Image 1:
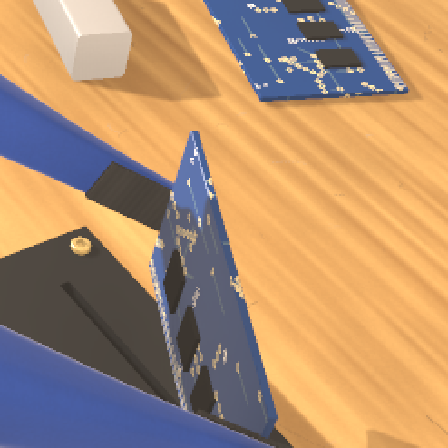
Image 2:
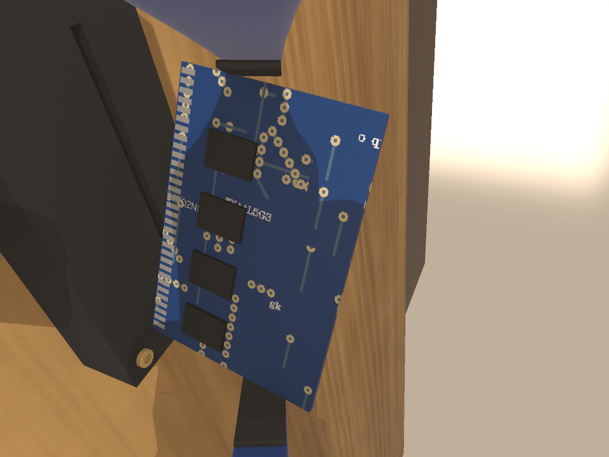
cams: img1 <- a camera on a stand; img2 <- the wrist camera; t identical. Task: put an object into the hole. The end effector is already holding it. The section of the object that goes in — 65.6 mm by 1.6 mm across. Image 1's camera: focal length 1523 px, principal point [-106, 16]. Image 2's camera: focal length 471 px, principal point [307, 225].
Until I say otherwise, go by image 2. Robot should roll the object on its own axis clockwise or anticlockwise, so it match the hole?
anticlockwise
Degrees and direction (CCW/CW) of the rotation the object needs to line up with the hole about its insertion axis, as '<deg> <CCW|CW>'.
26 CCW
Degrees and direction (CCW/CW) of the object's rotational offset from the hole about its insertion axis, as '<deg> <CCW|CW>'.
26 CW
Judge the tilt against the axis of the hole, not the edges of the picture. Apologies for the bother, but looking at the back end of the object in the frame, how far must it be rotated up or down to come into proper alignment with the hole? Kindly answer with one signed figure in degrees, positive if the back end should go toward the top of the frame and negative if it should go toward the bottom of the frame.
+8°
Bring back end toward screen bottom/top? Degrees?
Toward screen top, 8°
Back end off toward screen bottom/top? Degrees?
Toward screen bottom, 8°
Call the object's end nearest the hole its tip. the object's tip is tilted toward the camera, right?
yes
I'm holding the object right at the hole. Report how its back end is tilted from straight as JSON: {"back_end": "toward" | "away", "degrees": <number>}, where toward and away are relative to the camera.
{"back_end": "away", "degrees": 2}
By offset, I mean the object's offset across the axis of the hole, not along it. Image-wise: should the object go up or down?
Up
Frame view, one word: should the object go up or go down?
up
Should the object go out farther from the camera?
No
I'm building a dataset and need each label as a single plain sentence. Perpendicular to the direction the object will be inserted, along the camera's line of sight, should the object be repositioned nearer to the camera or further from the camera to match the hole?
It should be repositioned nearer to the camera.
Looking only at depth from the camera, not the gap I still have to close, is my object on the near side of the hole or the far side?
It's on the far side.
